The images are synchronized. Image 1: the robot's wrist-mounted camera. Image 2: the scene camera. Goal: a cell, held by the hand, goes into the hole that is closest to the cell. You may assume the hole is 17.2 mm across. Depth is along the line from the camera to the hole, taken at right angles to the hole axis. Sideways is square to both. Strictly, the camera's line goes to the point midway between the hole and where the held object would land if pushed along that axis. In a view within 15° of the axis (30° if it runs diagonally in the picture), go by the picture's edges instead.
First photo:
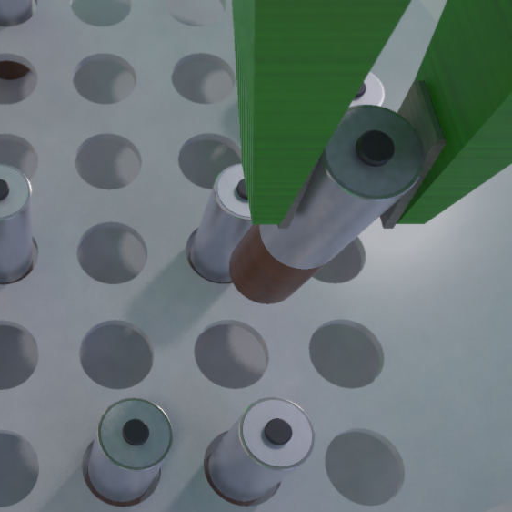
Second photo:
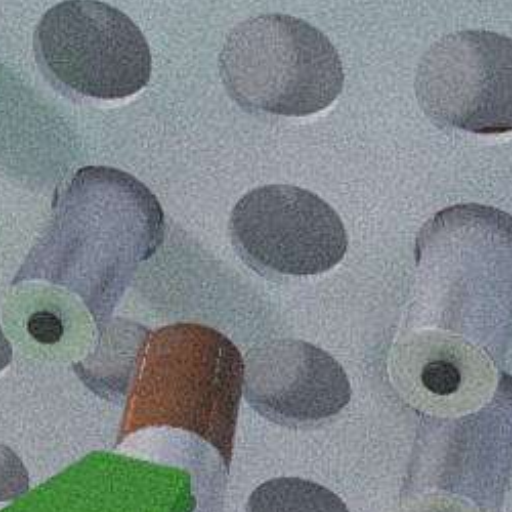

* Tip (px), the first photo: (264, 269)
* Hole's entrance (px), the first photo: (231, 353)
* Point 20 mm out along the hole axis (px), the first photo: (253, 317)
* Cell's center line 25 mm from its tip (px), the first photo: (308, 221)
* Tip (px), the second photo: (190, 365)
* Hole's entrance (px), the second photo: (287, 235)
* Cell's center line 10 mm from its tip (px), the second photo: (180, 414)
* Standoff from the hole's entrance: 31 mm
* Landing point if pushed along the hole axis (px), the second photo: (251, 232)
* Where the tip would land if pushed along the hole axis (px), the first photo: (229, 332)
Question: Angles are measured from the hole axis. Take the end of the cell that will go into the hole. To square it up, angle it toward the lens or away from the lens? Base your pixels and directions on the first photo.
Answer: Toward the lens
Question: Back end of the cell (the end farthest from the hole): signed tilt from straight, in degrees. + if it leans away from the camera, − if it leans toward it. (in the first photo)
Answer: -7°
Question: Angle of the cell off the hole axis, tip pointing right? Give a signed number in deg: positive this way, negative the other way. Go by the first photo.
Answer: -6
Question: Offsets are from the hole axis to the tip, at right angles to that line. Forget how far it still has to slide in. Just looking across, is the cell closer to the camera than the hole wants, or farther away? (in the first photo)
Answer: farther away
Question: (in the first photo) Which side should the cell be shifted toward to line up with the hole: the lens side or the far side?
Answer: the lens side
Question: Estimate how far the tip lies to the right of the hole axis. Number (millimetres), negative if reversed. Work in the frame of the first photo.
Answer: -3
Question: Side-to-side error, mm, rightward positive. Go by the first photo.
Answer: -3 mm
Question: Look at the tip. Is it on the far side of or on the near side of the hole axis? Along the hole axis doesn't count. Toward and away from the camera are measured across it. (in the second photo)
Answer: Far side
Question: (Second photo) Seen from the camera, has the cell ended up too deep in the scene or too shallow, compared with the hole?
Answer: Too deep
